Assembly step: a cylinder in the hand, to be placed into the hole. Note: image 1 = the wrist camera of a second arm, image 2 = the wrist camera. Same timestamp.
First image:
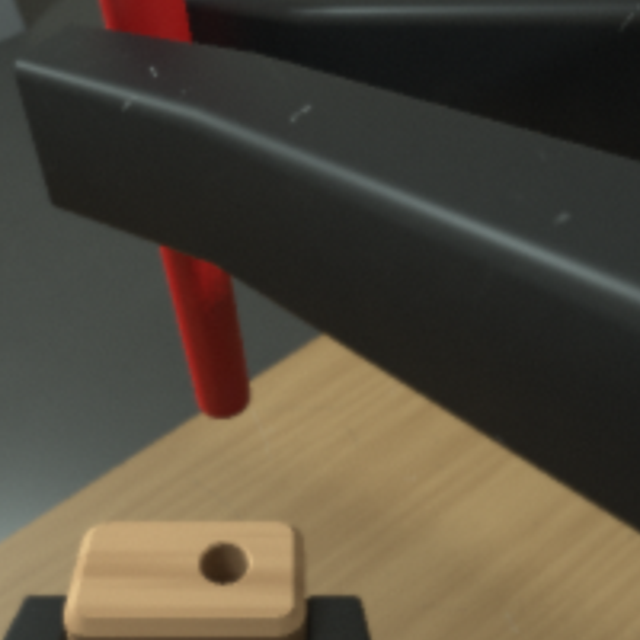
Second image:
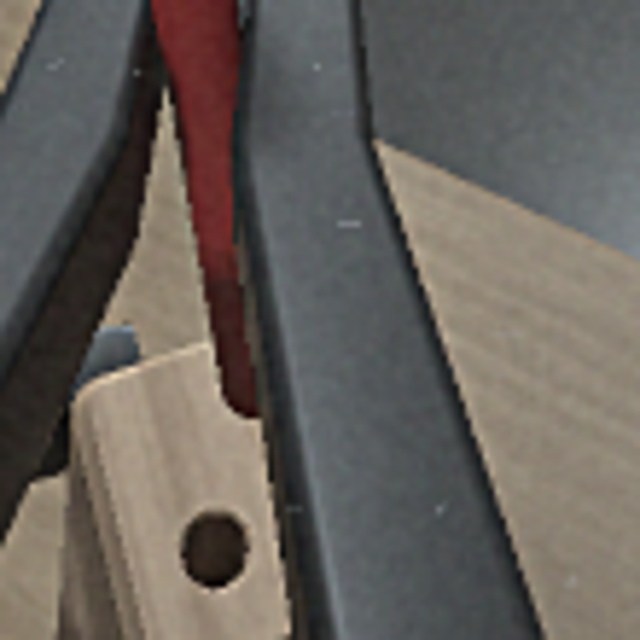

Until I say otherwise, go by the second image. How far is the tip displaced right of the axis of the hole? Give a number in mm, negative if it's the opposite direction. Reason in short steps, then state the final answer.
Tip at (256, 384), hole at (215, 548)
Gap along the axis ≈ 28.7 mm
Pushed straight in, it lands at (229, 558)
Its miss has a component of 14.9 px right
Scale that way ≈ 10.21 px/mm
Offset = 14.9 / 10.21 = 1.5 mm
So: 1.5

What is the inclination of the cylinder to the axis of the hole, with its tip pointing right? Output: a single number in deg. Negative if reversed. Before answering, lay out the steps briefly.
Tip at (256, 384)
30 mm back along its center line: (221, 163)
If it were straight, that would be at (291, 163)
The difference has a component of 69.3 px left
At about 12.4 px/mm, that's 69.3 / 12.4 = 5.6 mm
Its tail end leans asin(5.6 / 30) = 11° that way, so its tip points right
So: 11

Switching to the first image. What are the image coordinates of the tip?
(225, 399)

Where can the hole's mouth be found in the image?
(225, 562)

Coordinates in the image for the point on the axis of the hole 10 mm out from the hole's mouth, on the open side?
(221, 512)

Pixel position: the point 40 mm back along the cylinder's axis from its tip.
(165, 111)

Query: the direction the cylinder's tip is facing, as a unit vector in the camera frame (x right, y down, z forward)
[0.07, 0.72, 0.69]

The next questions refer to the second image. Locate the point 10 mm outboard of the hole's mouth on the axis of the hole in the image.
(224, 491)

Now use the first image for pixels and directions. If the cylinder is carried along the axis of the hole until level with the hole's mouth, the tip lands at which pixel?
(234, 556)

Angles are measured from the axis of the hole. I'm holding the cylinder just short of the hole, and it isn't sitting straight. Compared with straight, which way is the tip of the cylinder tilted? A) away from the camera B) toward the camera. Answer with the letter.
A
